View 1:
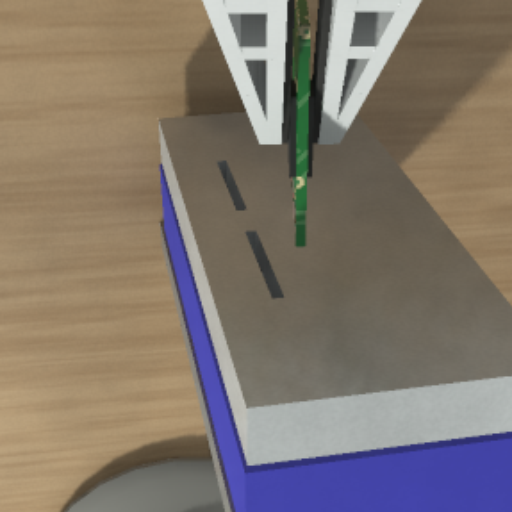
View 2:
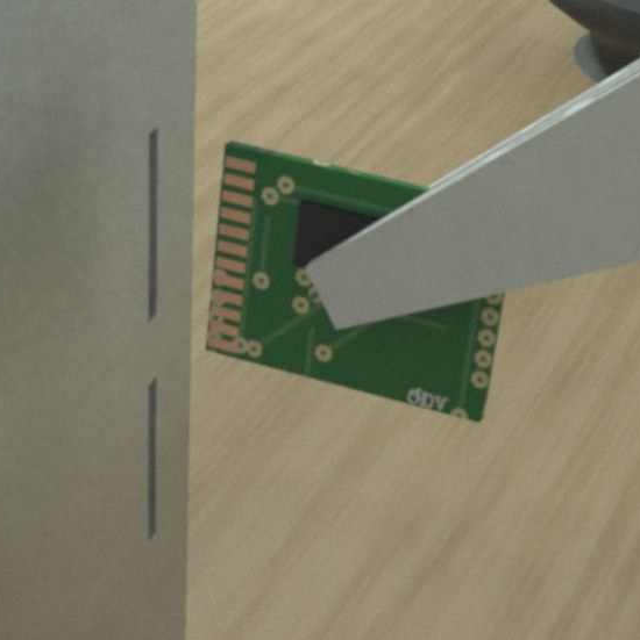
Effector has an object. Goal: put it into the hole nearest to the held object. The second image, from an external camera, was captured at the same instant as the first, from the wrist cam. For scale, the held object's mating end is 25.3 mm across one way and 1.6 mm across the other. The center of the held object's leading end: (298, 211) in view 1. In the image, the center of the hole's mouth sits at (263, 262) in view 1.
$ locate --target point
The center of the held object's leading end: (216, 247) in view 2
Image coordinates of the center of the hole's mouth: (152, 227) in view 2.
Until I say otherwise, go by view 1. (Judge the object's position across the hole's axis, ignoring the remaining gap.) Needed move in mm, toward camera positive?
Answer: -2.0 mm

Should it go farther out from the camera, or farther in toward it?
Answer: Farther out from the camera, 2.0 mm.

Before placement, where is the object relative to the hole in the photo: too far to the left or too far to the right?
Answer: It's too far to the right.

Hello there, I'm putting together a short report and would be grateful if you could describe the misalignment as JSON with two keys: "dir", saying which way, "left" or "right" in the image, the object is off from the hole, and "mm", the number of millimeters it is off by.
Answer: {"dir": "right", "mm": 6.0}

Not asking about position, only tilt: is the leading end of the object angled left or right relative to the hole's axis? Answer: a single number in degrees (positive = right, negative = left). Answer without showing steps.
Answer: 0

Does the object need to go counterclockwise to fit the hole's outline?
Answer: Yes

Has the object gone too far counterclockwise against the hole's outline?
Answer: No

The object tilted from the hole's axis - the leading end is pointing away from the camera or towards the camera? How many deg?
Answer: away, 1°
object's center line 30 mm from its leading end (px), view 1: (301, 29)
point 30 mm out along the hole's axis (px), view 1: (263, 95)
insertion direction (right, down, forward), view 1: [0.01, 0.78, 0.62]
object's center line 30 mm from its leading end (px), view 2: (464, 309)
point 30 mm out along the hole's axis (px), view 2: (386, 292)
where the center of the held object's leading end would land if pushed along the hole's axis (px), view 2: (131, 223)
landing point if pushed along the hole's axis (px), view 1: (296, 268)
